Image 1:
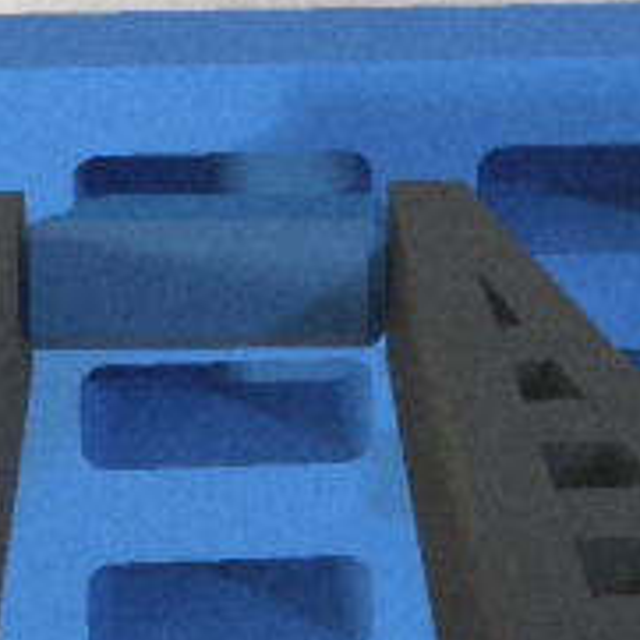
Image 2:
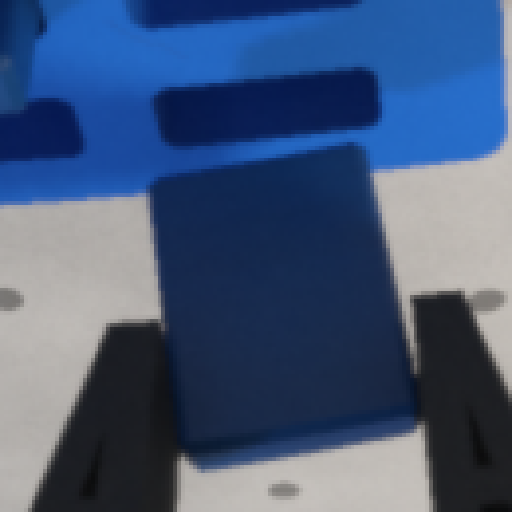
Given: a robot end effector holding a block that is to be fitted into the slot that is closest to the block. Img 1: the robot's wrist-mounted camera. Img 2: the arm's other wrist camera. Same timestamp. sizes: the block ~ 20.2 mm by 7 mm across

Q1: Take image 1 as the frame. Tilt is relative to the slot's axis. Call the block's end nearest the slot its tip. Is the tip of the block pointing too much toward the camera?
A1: No
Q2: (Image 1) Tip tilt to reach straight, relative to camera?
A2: 15° toward the camera.
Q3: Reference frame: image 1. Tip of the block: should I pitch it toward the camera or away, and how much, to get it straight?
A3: Toward, 15°
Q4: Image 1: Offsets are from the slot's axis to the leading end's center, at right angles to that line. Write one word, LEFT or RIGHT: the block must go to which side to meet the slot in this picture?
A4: LEFT
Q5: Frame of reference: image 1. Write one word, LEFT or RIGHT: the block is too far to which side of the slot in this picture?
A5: RIGHT
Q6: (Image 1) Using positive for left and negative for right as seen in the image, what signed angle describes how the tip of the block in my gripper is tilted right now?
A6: -5°
